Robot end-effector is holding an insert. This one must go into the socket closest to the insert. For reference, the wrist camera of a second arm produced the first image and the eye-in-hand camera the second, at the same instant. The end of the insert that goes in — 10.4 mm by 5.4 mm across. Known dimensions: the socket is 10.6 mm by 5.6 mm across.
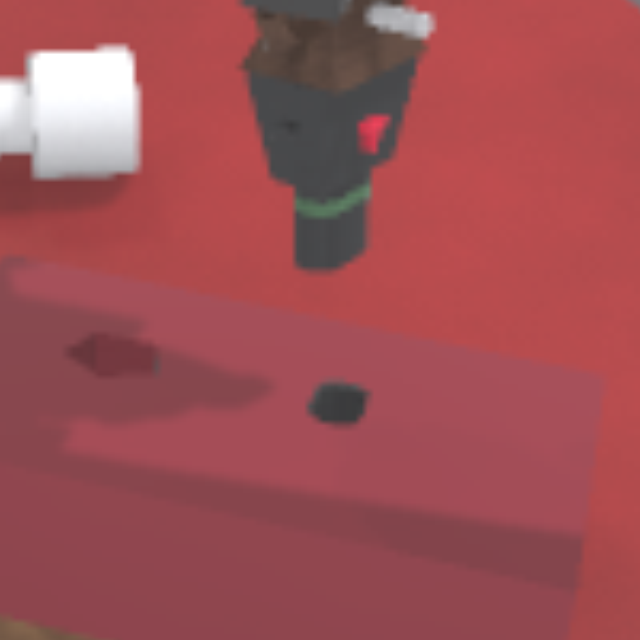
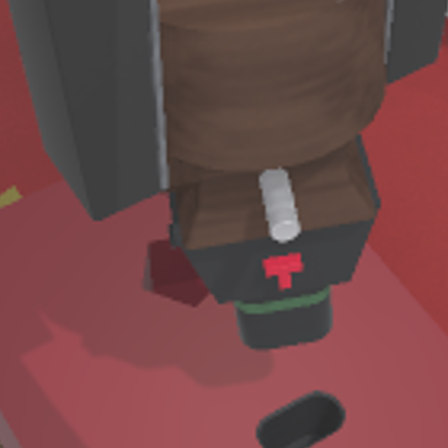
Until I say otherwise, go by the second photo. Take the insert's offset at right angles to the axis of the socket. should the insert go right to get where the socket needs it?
yes
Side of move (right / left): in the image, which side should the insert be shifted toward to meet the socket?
Right
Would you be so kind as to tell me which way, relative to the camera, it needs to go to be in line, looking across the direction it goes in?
Toward the camera
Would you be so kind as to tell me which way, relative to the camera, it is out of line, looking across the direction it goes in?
Away from the camera
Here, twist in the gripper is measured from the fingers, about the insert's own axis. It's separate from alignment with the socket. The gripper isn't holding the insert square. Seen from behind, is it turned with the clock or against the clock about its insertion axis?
It's turned with the clock.
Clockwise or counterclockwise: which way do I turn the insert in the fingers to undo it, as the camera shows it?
counterclockwise
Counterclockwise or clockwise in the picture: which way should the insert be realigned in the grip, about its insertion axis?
counterclockwise
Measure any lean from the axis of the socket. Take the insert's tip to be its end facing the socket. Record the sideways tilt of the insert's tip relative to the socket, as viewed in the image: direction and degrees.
Right, 6°
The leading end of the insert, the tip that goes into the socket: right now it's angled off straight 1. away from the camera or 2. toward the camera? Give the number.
2
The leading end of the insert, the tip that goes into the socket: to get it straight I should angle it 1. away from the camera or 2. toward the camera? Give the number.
1
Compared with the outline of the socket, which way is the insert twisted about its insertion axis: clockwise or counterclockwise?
It's twisted clockwise.
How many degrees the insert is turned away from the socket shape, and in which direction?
24° clockwise
